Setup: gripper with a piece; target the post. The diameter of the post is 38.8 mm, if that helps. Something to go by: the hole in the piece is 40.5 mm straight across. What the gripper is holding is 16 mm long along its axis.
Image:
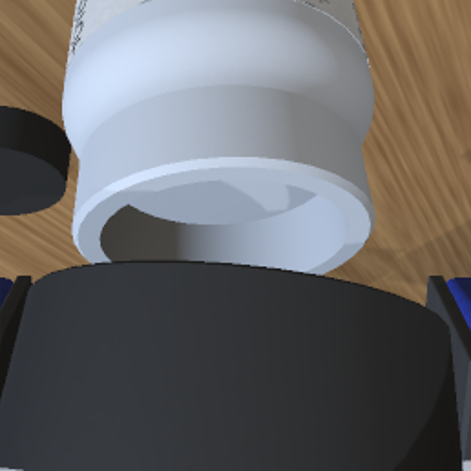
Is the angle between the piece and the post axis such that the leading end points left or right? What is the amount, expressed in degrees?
Right, 8°
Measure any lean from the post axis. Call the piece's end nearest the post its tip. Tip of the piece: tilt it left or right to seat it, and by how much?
Left by 8°
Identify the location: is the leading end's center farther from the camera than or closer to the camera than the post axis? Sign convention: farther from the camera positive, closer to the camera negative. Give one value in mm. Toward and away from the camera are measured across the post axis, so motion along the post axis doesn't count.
-5
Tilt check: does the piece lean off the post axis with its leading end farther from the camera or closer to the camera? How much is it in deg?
Closer, 7°
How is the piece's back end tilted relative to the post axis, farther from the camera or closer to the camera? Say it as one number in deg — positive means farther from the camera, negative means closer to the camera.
7
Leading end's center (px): [236, 320]
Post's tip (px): [225, 241]
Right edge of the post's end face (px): [368, 234]
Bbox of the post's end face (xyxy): [77, 167, 369, 295]
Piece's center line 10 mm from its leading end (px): [227, 424]
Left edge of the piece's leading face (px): [36, 301]
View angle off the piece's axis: 79°
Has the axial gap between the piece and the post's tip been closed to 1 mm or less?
No
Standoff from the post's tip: 11 mm
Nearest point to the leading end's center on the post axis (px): [229, 335]
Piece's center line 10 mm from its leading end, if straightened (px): [241, 423]
